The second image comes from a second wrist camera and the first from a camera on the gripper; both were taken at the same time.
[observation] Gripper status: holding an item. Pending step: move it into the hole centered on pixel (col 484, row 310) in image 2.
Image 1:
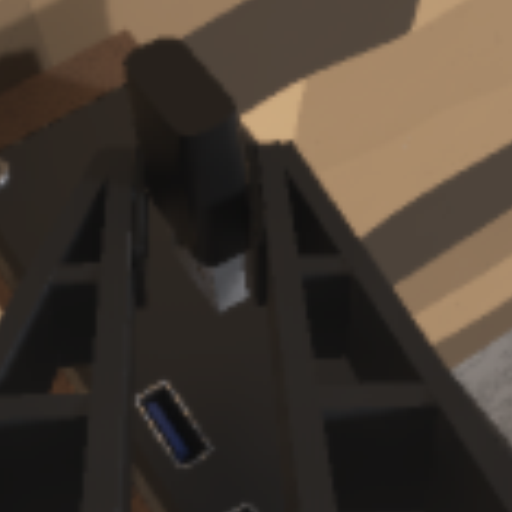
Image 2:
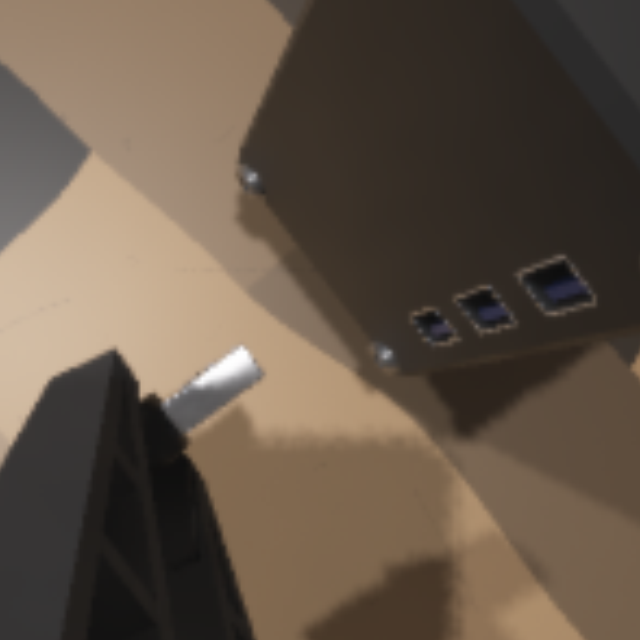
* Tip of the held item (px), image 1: [209, 274]
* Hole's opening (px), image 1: [173, 424]
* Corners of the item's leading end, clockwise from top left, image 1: [172, 251], [201, 235], [248, 297], [218, 314]
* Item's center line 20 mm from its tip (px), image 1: [193, 177]
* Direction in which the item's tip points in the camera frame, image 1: [0.12, 0.62, 0.78]
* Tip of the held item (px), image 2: [252, 358]
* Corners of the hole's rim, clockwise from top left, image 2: [456, 299], [488, 287], [515, 322], [480, 331]
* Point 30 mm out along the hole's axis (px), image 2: [273, 470]
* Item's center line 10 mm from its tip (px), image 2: [184, 408]
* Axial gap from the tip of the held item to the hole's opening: 23.4 mm
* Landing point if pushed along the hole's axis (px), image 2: [409, 239]
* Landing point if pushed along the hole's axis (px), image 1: [216, 351]
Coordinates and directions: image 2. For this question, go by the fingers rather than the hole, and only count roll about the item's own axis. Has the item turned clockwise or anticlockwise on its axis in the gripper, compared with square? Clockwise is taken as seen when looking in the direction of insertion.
Anticlockwise
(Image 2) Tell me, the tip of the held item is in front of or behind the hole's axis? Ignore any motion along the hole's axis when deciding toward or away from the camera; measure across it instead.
Behind
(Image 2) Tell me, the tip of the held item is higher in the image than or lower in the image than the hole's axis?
Higher
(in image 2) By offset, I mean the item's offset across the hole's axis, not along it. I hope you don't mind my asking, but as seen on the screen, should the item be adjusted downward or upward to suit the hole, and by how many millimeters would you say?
Downward, 11.8 mm
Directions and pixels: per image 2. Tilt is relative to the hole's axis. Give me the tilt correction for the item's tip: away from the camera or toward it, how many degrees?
Away from the camera, 6°
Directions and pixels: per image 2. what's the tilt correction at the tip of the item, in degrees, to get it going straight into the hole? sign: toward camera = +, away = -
-6°
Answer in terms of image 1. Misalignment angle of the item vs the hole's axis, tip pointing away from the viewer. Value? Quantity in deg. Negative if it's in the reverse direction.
-6
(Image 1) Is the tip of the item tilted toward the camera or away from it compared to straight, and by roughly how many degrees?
Toward the camera, 6°
